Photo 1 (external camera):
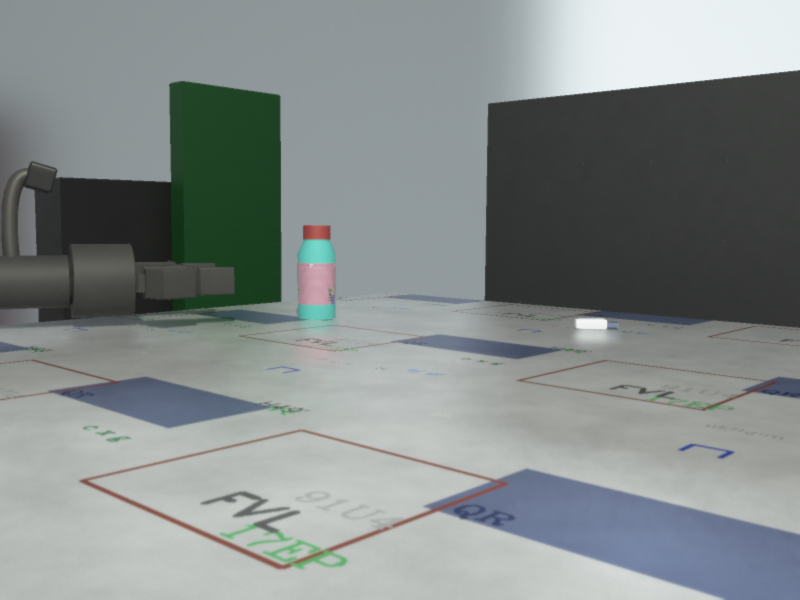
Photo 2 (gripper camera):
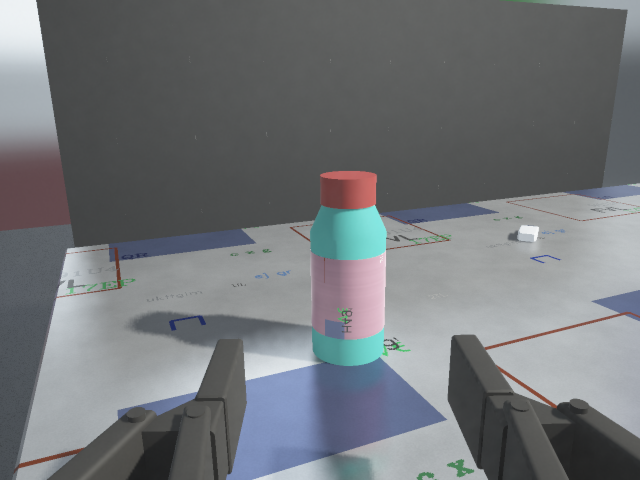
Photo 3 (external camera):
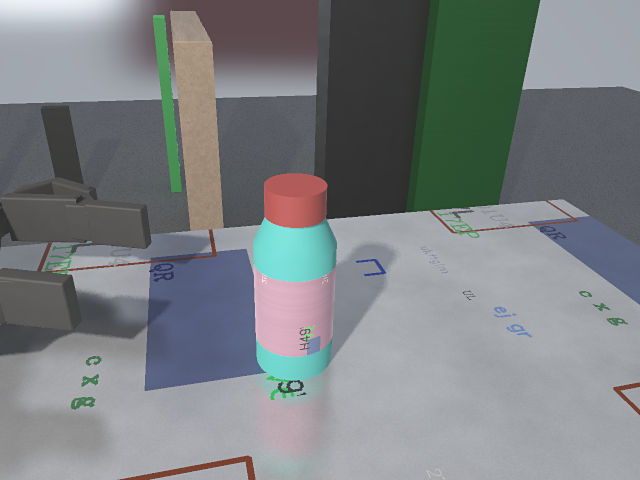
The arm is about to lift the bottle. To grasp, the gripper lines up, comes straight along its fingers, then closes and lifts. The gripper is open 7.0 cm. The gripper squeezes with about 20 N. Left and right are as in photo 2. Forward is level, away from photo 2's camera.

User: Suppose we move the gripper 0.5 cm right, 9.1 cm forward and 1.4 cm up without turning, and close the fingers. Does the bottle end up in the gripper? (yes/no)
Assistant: yes

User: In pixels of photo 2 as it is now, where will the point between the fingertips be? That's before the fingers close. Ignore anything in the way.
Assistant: [347, 252]

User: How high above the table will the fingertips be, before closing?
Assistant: 5.7 cm

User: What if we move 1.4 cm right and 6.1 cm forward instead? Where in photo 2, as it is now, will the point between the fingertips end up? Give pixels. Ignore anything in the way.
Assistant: [371, 299]
